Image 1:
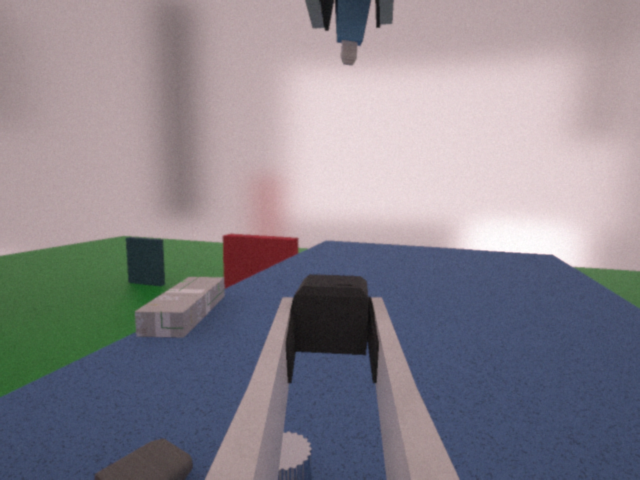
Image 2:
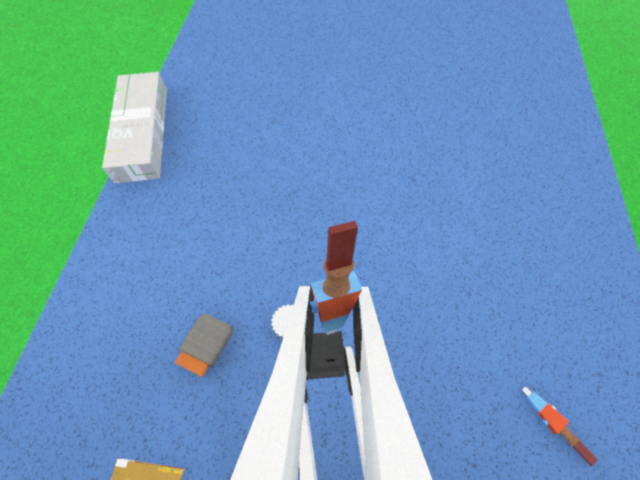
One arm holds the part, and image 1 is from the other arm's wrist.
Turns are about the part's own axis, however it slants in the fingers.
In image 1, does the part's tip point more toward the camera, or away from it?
toward

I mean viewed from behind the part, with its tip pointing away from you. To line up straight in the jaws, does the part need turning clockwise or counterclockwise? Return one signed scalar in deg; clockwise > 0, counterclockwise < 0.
+20

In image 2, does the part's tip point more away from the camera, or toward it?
away
